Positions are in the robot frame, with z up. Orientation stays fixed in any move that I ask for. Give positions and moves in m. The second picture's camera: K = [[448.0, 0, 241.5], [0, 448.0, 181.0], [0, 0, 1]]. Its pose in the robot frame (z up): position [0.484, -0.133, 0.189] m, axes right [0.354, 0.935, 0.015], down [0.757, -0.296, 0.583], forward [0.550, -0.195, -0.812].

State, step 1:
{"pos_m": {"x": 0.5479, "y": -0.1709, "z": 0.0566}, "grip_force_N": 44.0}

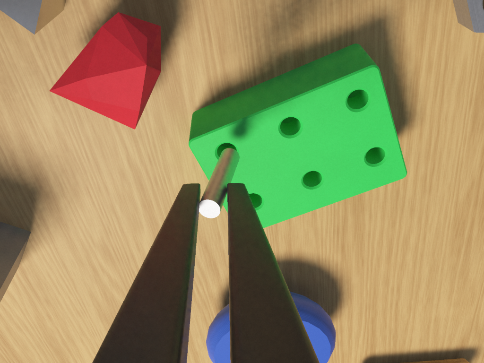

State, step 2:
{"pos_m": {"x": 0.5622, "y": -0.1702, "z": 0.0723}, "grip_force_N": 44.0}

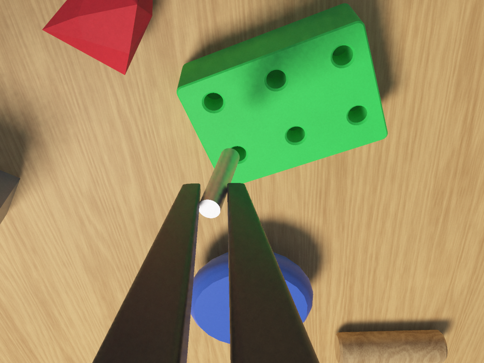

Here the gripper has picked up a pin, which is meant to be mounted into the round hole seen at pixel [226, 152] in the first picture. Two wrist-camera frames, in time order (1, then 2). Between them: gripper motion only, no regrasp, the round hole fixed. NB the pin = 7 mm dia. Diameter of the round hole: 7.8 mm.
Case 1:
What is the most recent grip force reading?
44.0 N
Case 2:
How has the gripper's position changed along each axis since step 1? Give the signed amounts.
{"x": 0.0143, "y": 0.0007, "z": 0.0157}
